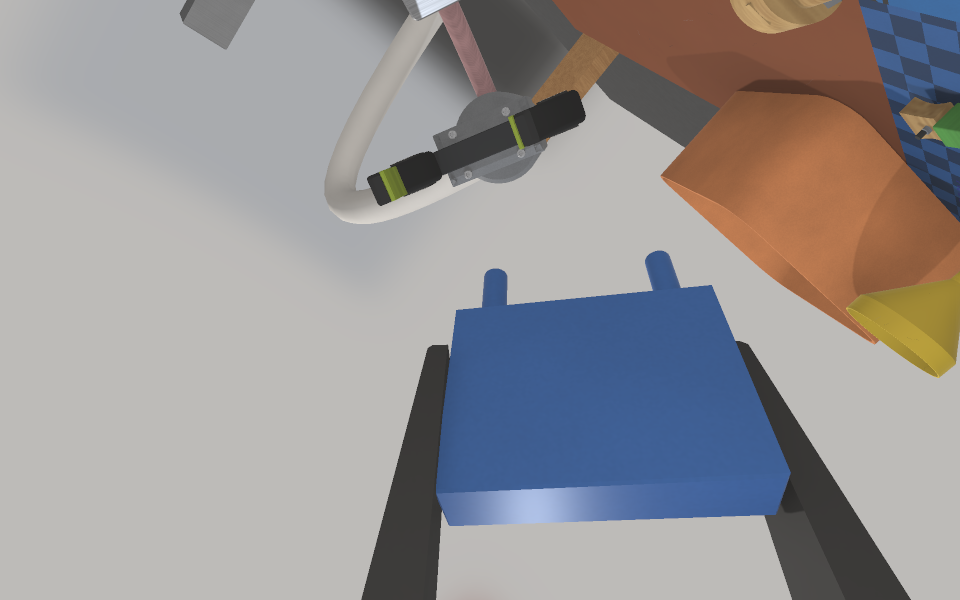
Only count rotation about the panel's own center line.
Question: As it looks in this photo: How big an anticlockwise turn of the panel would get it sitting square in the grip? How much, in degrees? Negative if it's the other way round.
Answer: -8
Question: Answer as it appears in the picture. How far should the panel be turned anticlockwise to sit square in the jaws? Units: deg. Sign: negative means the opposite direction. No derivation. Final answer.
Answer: -8
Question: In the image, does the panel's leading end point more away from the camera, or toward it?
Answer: away
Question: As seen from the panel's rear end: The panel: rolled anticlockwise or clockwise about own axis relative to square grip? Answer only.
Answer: anticlockwise
